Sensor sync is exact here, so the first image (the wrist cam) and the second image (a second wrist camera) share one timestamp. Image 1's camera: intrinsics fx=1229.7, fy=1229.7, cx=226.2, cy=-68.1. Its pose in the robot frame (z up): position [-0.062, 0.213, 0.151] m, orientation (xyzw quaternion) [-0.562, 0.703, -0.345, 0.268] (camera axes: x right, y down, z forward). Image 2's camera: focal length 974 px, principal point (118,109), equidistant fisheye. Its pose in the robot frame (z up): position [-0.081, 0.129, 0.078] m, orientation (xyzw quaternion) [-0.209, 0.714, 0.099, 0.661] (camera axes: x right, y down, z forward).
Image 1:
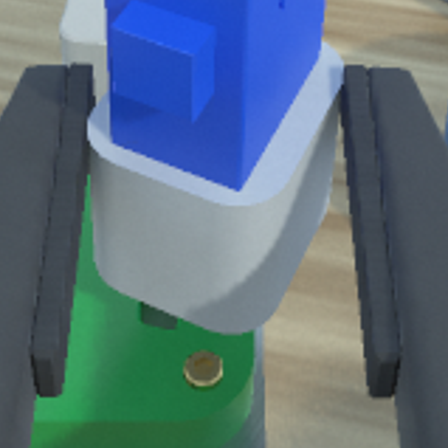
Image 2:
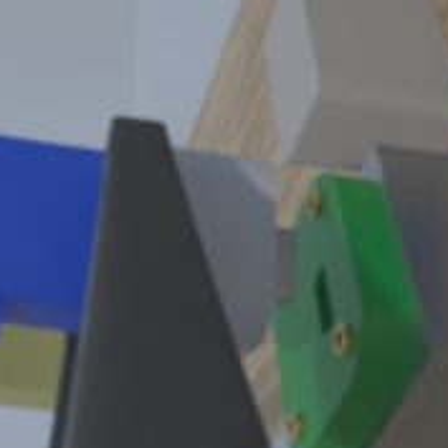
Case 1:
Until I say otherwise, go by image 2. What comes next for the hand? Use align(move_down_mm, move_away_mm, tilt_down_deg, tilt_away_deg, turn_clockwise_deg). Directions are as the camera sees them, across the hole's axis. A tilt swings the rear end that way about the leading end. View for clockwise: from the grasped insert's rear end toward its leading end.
align(3.9, 4.7, 1, 1, -25)
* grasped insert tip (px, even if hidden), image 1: (214,256)
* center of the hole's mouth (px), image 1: (159,288)
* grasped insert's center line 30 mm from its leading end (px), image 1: (220,57)
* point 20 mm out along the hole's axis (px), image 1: (154,170)
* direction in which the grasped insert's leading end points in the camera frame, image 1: [-0.03, 0.79, 0.62]
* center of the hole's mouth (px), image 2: (323,302)
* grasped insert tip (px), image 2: (291,269)
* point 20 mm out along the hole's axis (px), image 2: (177,287)
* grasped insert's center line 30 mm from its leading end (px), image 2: (58,239)
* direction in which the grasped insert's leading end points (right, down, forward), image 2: [0.98, 0.15, 0.12]
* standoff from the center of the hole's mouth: 6 mm
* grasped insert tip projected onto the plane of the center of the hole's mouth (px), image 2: (338,274)
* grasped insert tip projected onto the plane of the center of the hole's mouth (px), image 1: (213,292)
